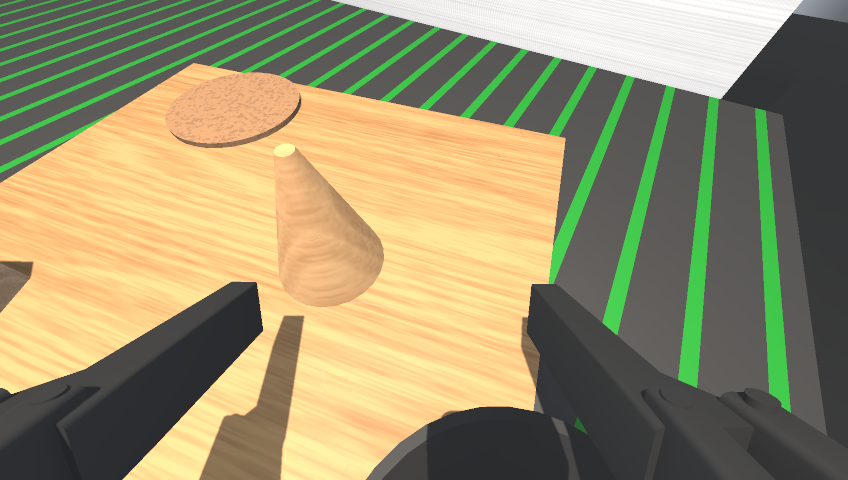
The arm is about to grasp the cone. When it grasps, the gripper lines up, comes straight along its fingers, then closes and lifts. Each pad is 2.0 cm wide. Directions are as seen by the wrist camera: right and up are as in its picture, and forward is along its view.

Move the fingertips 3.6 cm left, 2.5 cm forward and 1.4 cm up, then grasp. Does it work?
No

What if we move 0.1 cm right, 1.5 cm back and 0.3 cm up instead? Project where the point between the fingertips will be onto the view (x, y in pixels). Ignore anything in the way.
[392, 308]

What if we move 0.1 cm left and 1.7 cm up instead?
[391, 263]

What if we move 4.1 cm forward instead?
[402, 290]

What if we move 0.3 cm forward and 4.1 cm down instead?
[395, 414]

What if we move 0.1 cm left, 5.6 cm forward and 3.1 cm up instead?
[401, 228]
